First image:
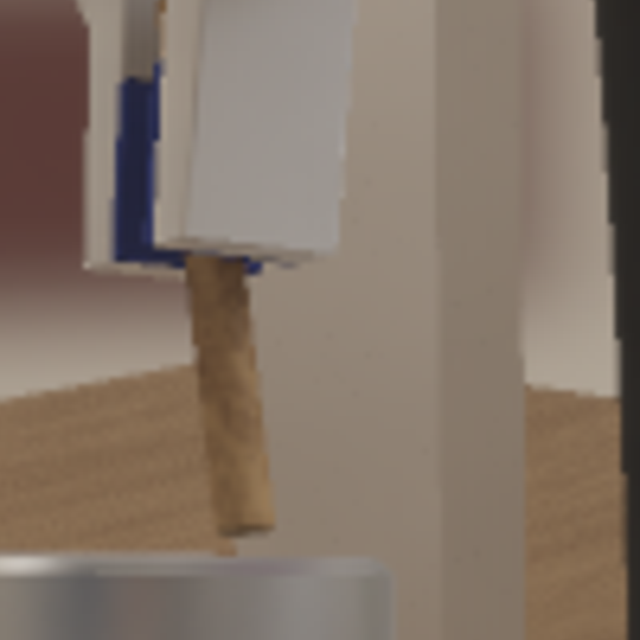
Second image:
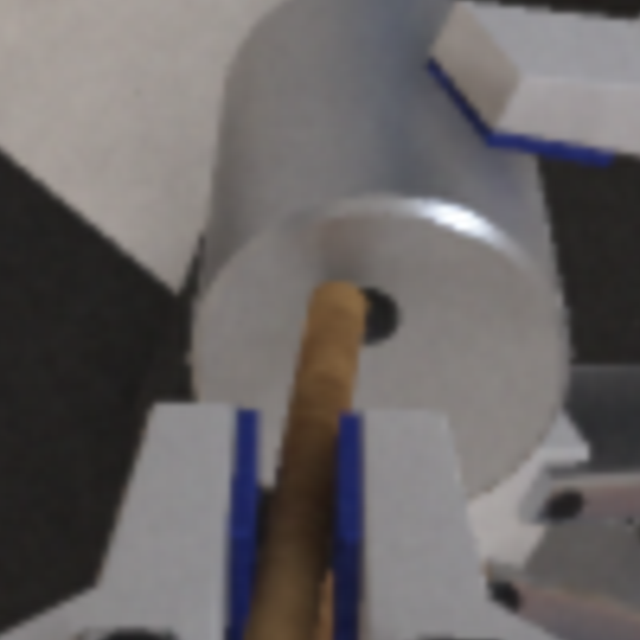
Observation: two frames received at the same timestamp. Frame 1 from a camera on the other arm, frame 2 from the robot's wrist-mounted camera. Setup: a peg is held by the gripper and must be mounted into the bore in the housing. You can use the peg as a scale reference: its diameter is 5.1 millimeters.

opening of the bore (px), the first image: [228, 556]
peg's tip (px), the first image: [245, 534]
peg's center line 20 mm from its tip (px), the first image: [218, 298]
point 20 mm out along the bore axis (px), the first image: [229, 311]
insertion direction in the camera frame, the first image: [-0.01, 0.99, -0.13]
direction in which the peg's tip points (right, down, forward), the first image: [0.11, 0.98, -0.19]
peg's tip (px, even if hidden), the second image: [338, 299]
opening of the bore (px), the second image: [367, 316]
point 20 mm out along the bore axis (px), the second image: [370, 452]
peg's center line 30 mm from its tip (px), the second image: [296, 540]
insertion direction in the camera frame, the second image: [0.01, -0.37, 0.93]
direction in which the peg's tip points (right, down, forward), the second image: [0.11, -0.45, 0.89]
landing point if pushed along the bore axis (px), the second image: [338, 289]
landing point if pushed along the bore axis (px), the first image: [245, 556]
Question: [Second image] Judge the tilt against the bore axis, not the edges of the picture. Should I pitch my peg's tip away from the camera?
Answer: Yes.
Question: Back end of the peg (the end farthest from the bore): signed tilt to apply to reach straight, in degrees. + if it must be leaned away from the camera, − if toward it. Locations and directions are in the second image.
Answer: -5°
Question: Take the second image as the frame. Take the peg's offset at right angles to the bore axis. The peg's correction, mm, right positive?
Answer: 2.5 mm
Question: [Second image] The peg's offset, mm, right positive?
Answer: -2.5 mm
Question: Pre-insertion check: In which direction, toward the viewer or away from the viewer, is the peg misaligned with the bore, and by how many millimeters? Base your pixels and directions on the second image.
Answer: Toward the viewer, 2.9 mm
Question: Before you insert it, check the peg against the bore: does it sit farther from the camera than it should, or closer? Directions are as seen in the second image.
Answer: Closer
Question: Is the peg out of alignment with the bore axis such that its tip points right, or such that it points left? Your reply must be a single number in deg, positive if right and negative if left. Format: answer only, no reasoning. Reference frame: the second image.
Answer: 6
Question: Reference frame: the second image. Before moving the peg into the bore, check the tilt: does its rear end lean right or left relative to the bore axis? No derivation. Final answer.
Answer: left
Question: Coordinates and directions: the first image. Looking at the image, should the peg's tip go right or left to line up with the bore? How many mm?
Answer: left, 1.4 mm
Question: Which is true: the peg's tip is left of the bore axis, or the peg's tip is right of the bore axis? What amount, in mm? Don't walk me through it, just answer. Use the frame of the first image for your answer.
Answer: right, 1.4 mm
